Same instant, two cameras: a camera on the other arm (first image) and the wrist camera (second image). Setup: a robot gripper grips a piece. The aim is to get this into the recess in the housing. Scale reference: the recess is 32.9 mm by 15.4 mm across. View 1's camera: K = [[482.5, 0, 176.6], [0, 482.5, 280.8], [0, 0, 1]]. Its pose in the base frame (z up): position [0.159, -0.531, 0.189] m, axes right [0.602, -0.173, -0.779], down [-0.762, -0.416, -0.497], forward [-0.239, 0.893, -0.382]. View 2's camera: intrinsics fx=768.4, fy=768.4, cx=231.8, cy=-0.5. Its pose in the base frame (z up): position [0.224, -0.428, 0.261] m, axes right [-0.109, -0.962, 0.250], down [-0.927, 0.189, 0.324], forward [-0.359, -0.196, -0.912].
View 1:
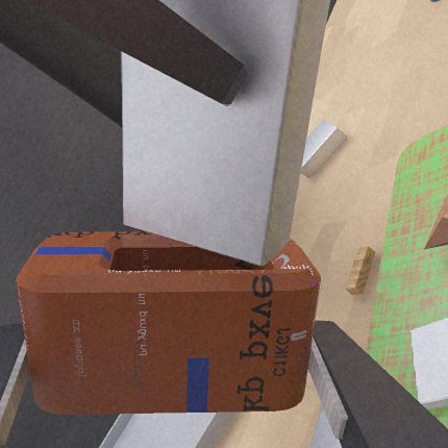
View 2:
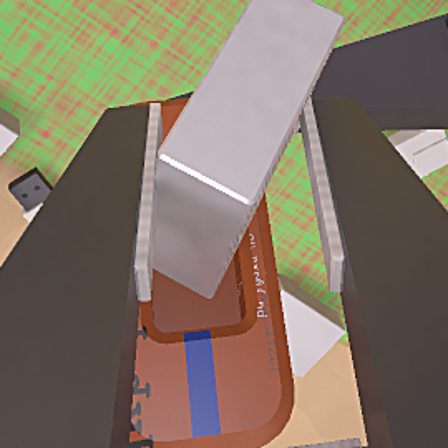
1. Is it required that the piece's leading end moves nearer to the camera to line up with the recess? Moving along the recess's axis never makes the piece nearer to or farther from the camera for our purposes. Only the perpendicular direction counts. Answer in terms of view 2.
yes

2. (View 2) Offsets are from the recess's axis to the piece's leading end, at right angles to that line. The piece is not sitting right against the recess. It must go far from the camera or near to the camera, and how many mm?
Near to the camera, by 3.0 mm.

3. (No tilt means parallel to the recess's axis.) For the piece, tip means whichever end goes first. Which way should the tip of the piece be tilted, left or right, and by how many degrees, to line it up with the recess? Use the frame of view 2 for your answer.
Right, 4 degrees

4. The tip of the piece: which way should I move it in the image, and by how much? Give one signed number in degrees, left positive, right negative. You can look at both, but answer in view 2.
-4°

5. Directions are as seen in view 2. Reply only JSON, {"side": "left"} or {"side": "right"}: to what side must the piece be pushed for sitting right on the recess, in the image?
{"side": "left"}

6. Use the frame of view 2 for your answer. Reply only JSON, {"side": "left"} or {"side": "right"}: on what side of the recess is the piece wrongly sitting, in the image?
{"side": "right"}

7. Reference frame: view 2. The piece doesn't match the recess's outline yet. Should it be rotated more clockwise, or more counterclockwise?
It should be rotated more counterclockwise.

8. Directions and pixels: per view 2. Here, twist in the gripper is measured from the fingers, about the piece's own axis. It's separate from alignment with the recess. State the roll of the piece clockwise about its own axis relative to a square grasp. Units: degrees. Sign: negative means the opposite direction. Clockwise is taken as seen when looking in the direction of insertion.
29

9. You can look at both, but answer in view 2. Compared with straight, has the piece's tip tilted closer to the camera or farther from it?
Closer to the camera.

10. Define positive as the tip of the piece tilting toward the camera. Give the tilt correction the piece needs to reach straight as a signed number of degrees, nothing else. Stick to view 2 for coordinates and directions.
-3
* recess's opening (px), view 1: [191, 251]
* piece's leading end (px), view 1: [203, 234]
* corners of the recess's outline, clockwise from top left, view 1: [114, 239], [263, 238], [279, 265], [107, 266]
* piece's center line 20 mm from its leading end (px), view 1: [212, 127]
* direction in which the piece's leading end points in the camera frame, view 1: [-0.04, 0.87, 0.49]
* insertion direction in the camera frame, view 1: [0.00, 0.91, 0.42]
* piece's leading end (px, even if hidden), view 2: [218, 200]
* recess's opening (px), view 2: [191, 224]
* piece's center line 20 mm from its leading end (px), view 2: [234, 151]
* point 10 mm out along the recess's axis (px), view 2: [193, 206]
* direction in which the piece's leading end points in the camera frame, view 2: [-0.14, 0.57, 0.81]
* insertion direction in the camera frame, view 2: [-0.07, 0.54, 0.84]
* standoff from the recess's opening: 0.0053 m
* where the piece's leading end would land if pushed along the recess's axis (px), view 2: [216, 210]
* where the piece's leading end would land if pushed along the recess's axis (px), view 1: [203, 259]

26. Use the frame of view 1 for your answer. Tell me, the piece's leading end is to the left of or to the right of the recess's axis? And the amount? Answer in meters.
right, 0.0024 m

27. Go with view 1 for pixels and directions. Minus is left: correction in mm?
-2.4 mm
